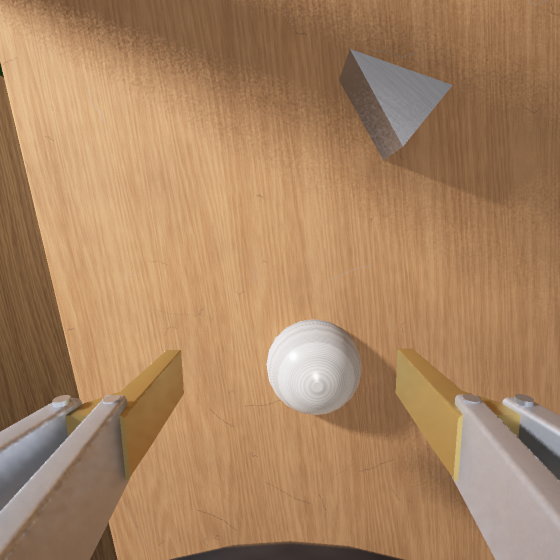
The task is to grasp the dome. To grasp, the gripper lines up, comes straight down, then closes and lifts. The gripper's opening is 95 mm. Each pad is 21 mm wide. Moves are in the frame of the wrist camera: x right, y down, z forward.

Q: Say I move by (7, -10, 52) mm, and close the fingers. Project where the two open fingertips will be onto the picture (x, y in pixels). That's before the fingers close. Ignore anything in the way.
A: (220, 331) and (378, 330)

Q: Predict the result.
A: A finger catches its edge, and pushes it aside.

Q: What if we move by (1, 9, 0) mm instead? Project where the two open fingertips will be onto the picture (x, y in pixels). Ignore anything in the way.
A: (184, 392) and (398, 391)

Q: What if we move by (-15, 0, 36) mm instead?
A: (174, 354) and (346, 353)

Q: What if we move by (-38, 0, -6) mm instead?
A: (90, 376) and (312, 375)
